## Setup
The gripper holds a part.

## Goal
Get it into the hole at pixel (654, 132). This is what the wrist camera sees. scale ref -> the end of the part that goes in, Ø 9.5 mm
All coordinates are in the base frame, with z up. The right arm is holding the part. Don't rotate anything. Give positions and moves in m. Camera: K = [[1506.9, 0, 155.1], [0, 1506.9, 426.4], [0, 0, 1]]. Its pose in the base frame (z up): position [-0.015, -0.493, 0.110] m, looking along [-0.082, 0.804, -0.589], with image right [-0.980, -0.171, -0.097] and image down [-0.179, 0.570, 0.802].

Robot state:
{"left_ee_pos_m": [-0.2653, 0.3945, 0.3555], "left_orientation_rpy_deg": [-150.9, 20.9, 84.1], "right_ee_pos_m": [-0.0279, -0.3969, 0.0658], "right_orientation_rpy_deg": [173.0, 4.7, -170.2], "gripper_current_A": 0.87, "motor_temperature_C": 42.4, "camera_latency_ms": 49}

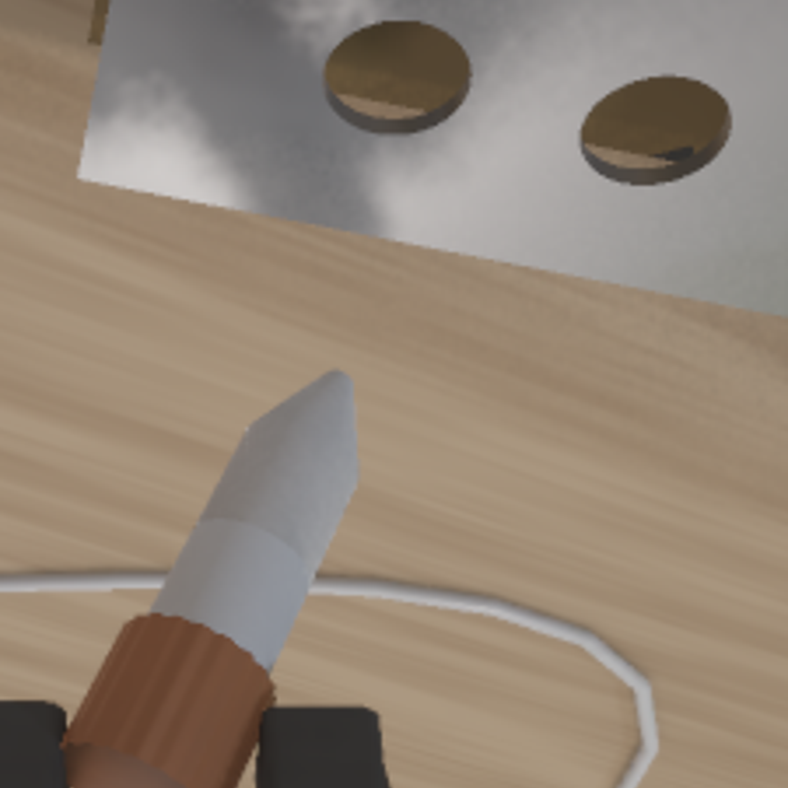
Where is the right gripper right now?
[-0.0279, -0.3969, 0.0658]

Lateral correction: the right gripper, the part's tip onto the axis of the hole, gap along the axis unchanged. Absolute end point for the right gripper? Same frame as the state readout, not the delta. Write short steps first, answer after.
Now at [-0.0279, -0.3969, 0.0658]
Move by [-0.0161, -0.0247, 0.0000]
x: -0.0279 - 0.0161 = -0.0440
y: -0.3969 - 0.0247 = -0.4216
z: 0.0658 + 0.0000 = 0.0658
Answer: [-0.0440, -0.4216, 0.0658]
